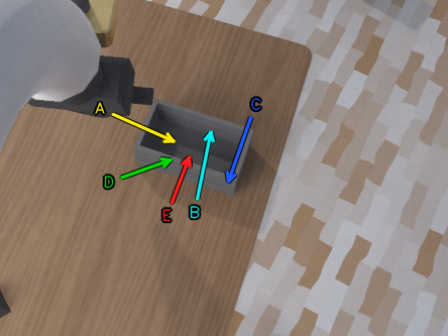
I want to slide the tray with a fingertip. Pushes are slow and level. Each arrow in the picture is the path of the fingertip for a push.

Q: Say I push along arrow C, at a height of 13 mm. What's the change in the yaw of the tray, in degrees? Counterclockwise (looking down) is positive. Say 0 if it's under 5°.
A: -51
